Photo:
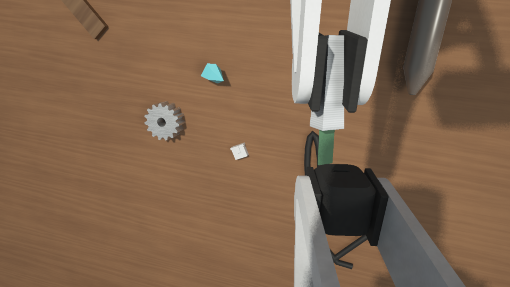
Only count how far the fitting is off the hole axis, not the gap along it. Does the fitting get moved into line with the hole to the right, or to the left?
right

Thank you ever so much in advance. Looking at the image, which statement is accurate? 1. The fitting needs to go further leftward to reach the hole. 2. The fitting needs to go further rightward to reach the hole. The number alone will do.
2

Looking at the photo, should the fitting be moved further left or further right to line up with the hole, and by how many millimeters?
Further right, 5.1 mm

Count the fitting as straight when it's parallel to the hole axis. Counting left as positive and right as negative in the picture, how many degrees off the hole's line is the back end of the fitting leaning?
3°

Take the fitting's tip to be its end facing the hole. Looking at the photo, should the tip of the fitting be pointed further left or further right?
It should be pointed further left.

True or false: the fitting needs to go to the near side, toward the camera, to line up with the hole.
False

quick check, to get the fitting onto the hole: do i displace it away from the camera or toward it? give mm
away from the camera, 18.4 mm

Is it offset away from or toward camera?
Toward

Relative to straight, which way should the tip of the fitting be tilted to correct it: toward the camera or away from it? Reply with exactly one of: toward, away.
away

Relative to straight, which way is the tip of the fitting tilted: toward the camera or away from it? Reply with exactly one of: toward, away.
toward

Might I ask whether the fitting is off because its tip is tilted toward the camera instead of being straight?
Yes
